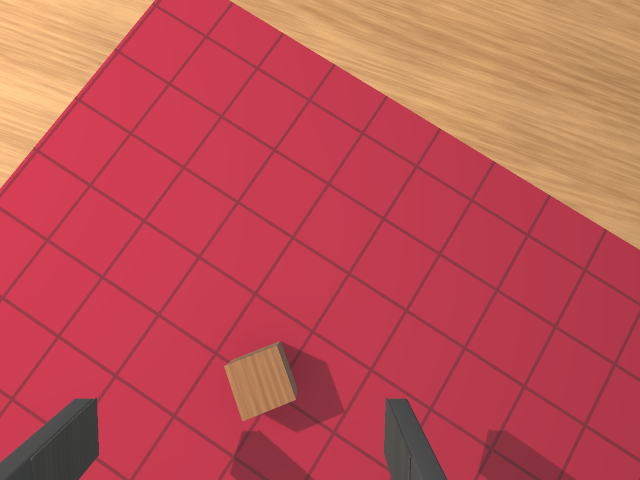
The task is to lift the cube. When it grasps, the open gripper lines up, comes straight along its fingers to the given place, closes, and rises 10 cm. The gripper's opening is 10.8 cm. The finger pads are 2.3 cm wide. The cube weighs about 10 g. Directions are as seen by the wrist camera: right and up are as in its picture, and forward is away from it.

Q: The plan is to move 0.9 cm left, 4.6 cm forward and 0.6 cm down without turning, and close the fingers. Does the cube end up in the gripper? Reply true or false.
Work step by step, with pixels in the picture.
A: Open fingertips: [132, 393] and [352, 393]
Their height above the table: 1.0 cm
Way in: clear.
The fingers overlap it by 1.7 cm from their tips.
Width at the pads: 2.8 cm
Once gripped, the pads press on it about 5° from head-on.
Weight: about 10 g
Center of mass: [262, 377]
The pads can hold that.
Answer: true

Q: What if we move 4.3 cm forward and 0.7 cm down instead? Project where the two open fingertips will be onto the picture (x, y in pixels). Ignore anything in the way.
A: [147, 398] and [370, 398]
